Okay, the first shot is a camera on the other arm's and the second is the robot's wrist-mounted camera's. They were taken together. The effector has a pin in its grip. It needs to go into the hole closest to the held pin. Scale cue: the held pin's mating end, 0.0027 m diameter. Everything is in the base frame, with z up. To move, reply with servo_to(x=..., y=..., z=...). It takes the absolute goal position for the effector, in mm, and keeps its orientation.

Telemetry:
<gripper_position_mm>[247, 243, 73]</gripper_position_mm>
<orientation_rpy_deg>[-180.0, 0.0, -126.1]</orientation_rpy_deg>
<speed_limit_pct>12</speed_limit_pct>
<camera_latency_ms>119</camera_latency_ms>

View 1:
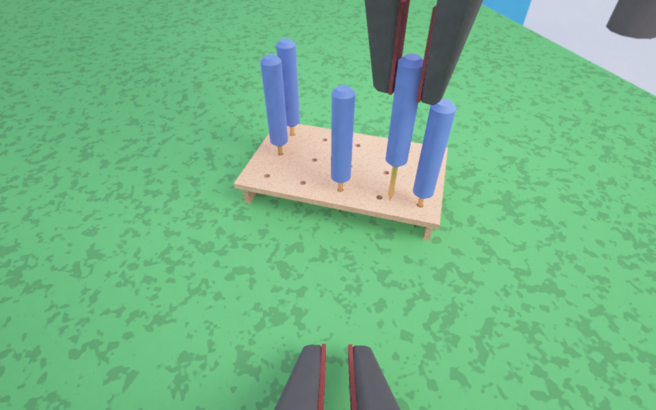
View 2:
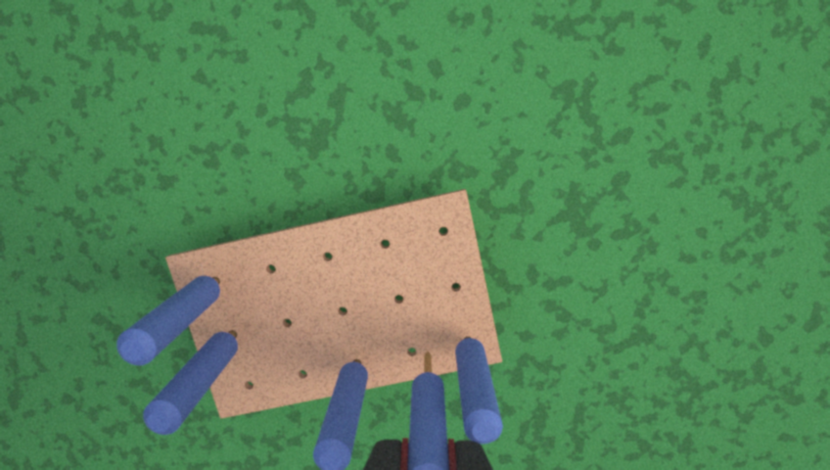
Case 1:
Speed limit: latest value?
12%

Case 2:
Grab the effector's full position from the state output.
[247, 243, 73]

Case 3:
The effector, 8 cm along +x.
servo_to(x=327, y=243, z=73)
